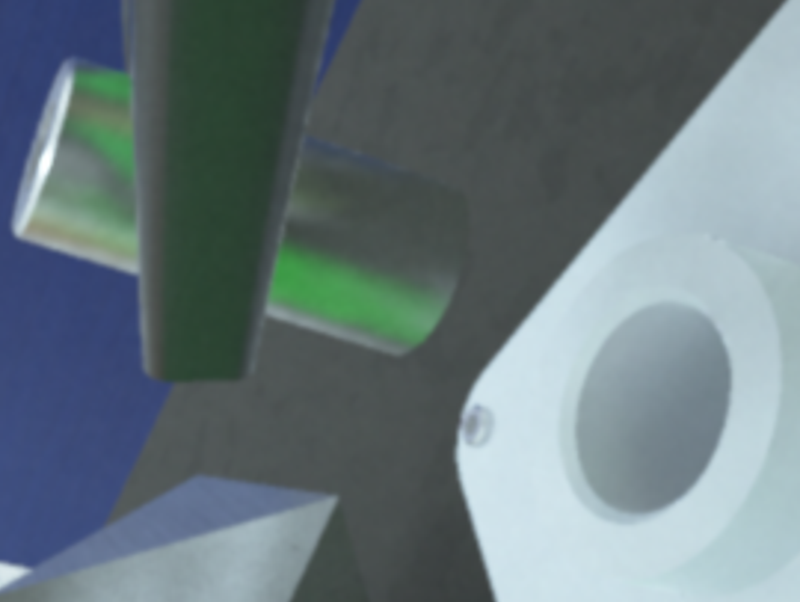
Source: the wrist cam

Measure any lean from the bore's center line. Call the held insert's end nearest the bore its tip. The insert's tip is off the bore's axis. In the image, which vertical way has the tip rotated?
Down
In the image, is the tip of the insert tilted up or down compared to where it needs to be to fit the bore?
down
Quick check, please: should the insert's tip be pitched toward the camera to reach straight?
No
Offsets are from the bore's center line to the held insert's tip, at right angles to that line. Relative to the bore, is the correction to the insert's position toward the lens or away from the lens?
Toward the lens
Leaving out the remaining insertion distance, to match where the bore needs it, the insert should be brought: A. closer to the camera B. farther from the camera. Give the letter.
A
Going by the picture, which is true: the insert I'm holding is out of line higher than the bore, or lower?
higher
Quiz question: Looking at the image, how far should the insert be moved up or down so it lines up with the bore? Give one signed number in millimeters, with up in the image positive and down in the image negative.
-5.9 mm
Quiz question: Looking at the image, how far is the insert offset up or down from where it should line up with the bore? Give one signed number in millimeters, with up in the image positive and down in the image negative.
+5.9 mm
